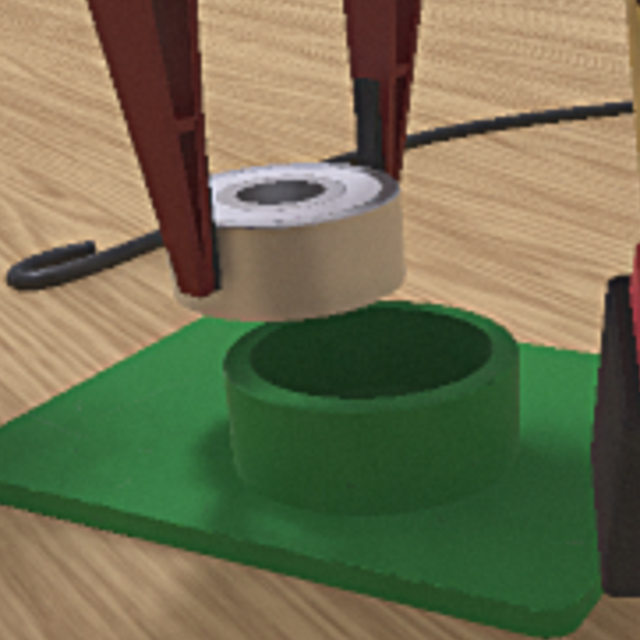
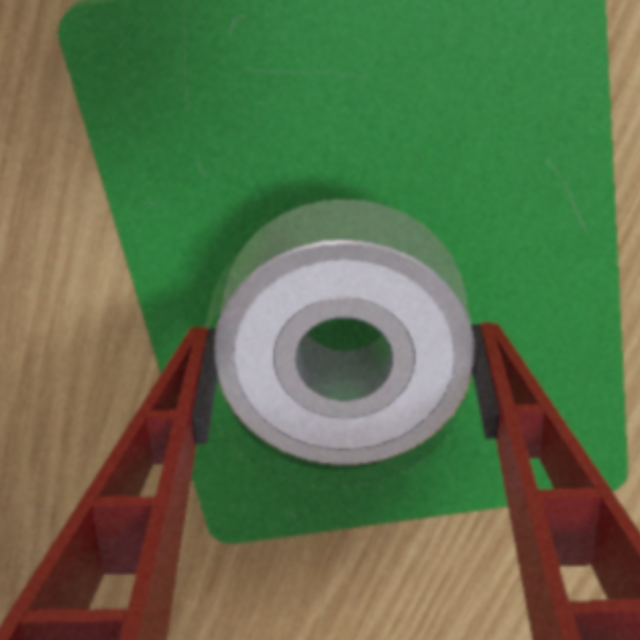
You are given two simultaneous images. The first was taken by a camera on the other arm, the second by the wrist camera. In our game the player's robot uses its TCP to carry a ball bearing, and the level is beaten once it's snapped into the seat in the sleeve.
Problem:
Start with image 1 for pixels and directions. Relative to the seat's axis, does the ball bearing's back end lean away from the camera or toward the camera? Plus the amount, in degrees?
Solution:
0.0°
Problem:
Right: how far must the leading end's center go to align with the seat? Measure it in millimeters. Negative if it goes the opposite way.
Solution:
11.4
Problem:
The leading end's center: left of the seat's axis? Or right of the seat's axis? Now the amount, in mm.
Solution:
left, 11.4 mm
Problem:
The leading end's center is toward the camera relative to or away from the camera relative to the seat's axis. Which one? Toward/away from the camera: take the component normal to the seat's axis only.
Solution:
away
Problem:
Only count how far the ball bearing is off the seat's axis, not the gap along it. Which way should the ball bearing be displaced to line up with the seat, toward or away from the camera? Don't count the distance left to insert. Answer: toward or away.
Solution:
toward
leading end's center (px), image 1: (290, 280)
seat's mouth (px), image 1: (371, 349)
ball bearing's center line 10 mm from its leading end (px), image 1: (283, 216)
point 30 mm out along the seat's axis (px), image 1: (359, 147)
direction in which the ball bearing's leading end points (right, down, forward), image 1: [0.04, 0.88, 0.47]
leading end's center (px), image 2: (345, 311)
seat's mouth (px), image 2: (335, 380)
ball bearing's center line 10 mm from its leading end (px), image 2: (344, 346)
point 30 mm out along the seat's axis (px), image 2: (334, 498)
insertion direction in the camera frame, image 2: [-0.01, -0.52, 0.85]
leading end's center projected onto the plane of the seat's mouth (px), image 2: (344, 288)
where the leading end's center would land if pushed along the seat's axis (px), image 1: (294, 325)
